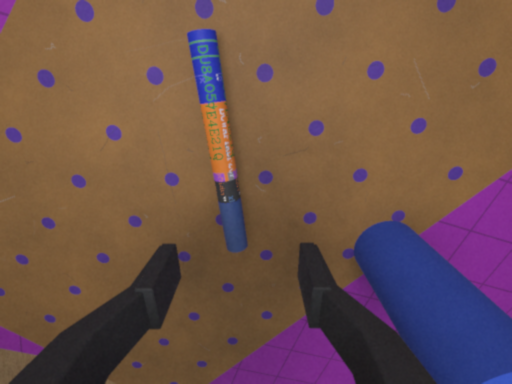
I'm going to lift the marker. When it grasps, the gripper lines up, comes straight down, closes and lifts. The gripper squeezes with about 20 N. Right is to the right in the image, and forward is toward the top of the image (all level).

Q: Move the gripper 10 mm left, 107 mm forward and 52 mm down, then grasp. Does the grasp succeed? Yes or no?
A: Yes

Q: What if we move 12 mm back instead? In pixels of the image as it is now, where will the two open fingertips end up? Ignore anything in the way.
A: [181, 278] and [296, 277]

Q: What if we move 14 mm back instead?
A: [182, 281] and [296, 280]
